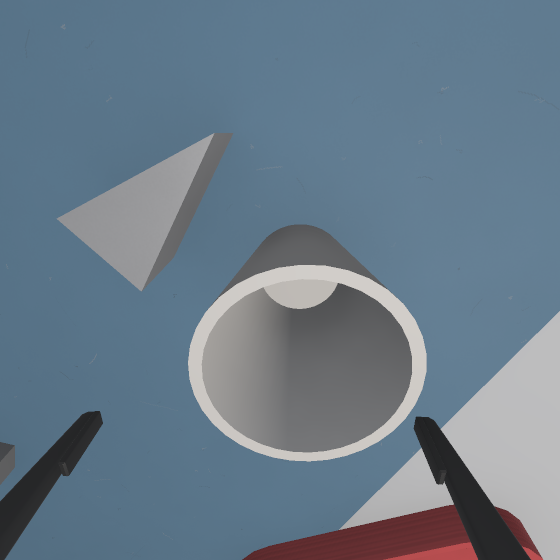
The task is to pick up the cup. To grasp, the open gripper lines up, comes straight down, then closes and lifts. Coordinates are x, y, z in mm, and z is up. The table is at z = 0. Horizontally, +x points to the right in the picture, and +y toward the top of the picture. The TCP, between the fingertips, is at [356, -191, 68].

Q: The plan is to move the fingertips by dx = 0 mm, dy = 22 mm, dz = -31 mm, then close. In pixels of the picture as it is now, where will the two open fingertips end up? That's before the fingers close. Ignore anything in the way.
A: [133, 305] and [396, 307]

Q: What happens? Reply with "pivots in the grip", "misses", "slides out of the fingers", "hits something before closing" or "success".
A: success
